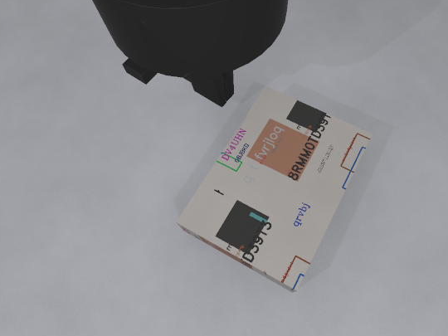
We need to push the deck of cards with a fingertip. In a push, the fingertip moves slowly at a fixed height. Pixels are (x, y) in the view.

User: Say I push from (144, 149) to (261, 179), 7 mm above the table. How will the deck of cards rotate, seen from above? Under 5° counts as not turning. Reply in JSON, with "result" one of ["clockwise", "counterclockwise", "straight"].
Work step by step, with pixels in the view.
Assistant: In the view, it goes mostly right.
The center of mass is at (278, 182).
The push's line passes through the center of mass.
Pushing right, through the center of mass, slides it with almost no turn.
Answer: {"result": "straight"}
